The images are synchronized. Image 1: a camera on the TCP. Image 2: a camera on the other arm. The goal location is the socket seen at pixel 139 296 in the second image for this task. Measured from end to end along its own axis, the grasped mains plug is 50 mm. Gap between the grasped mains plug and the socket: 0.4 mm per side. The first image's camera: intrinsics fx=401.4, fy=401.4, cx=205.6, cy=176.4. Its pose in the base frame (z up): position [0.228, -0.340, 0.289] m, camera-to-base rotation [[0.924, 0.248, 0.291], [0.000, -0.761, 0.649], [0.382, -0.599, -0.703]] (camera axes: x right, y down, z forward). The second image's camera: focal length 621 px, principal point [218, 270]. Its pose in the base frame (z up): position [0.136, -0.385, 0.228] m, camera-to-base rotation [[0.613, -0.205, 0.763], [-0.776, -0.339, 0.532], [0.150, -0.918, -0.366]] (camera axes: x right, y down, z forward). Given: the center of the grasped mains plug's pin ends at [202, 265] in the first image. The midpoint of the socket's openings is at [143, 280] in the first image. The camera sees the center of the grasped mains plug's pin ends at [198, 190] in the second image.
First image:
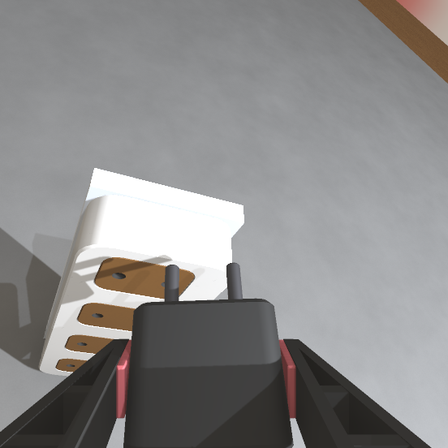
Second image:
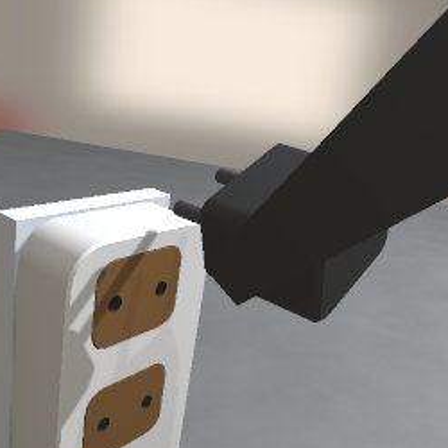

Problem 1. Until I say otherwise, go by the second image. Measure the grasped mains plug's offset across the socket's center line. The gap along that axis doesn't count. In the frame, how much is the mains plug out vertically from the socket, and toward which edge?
34.8 mm, toward the top edge
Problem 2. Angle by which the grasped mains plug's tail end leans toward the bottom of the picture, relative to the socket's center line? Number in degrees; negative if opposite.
0
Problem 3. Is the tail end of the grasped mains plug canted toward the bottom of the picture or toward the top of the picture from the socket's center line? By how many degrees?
0°
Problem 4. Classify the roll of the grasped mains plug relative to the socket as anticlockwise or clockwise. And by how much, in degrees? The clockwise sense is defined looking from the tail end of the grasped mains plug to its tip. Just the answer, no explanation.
22° anticlockwise
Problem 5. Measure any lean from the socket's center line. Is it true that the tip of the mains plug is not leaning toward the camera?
No
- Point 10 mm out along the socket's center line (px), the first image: [140, 306]
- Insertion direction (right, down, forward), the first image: [0.00, -0.76, 0.65]
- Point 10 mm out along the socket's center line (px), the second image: [163, 308]
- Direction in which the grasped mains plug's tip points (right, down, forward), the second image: [-0.80, -0.35, 0.48]
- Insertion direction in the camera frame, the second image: [-0.78, -0.34, 0.53]
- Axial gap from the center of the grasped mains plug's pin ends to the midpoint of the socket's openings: 8.3 mm
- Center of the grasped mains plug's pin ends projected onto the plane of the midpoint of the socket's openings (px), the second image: [176, 182]
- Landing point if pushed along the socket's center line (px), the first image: [202, 243]
